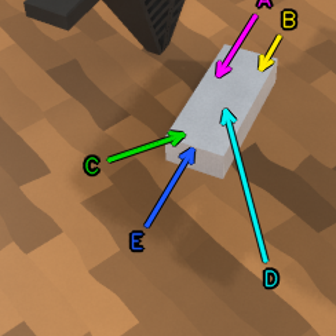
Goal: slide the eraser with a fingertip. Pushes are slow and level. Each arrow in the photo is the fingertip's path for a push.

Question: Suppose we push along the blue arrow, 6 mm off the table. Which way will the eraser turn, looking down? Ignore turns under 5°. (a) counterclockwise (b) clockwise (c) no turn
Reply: c
